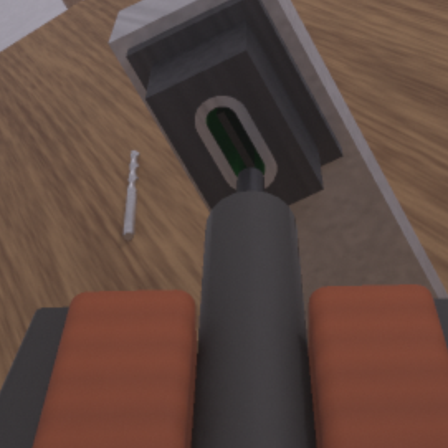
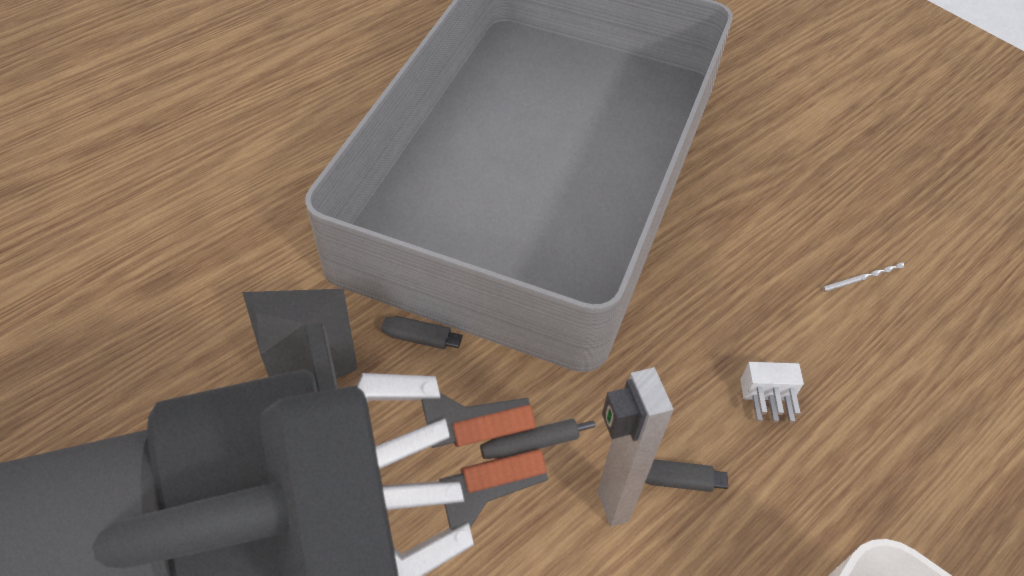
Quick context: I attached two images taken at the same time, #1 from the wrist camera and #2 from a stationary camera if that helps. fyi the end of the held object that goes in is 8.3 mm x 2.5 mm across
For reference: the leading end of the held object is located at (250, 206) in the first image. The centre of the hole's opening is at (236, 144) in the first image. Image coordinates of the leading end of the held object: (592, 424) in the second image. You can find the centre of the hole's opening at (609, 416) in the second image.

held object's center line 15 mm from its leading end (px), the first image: (252, 314)
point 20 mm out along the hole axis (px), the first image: (233, 272)
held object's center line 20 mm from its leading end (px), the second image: (540, 437)
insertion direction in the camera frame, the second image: [0.96, -0.21, 0.19]
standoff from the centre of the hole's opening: 6 mm
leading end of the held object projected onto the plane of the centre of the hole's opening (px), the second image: (608, 420)
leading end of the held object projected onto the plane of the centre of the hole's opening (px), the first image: (250, 172)

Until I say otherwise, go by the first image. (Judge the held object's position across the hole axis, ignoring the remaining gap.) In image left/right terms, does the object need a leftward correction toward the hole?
Yes

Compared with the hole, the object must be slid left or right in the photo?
Left

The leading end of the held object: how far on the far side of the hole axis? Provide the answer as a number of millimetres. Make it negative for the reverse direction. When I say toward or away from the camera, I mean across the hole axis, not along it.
3

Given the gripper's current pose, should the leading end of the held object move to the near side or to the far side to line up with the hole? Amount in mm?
3 mm to the near side

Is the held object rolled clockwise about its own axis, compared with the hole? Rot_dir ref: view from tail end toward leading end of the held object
yes

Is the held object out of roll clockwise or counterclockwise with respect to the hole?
clockwise

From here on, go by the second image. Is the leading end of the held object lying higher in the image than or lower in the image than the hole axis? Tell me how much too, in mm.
1 mm lower

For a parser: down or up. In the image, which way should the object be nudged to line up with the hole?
up
